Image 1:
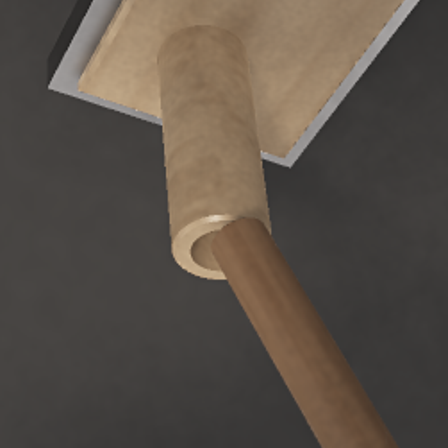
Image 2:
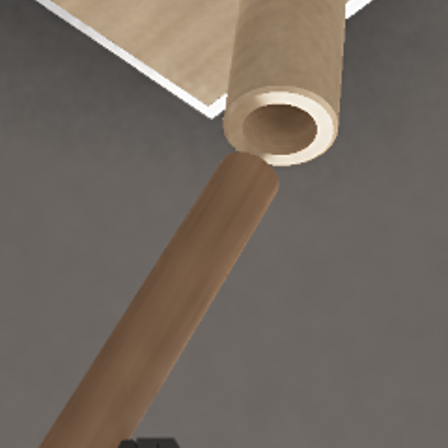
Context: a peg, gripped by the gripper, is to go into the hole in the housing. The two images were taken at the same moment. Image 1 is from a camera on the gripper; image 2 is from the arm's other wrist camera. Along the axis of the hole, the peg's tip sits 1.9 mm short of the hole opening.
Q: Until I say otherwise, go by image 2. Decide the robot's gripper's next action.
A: Tilt the peg's rear end 19° right and 3° away from the camera, pivoting on its tip. Move the peg 2 mm right and 4 mm toward the camera. Then push it straight in.
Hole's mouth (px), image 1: (223, 250)
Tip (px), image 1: (237, 237)
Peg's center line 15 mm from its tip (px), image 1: (306, 354)
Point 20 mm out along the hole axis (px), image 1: (241, 424)
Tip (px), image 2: (250, 174)
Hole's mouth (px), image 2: (279, 129)
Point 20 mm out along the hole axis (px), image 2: (261, 316)
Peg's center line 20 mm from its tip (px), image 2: (151, 334)
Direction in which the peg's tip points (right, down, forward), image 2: [0.49, -0.73, 0.48]
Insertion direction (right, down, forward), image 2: [0.18, -0.83, 0.53]
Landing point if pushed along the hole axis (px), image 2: (252, 158)
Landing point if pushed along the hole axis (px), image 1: (235, 221)
